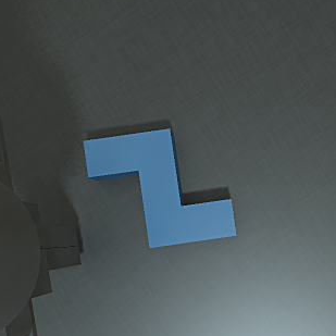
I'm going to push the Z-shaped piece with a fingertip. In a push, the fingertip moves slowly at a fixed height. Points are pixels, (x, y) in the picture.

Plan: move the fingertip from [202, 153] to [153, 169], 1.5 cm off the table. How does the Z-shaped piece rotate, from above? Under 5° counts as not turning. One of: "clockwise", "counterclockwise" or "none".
counterclockwise
